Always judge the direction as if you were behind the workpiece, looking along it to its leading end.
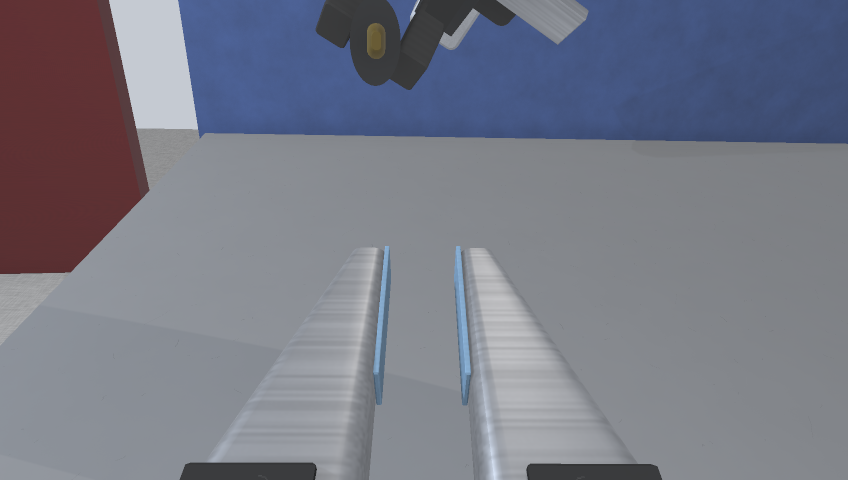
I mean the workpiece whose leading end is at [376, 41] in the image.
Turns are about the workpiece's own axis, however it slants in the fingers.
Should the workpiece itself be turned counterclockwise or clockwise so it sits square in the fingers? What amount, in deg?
Counterclockwise, 29°
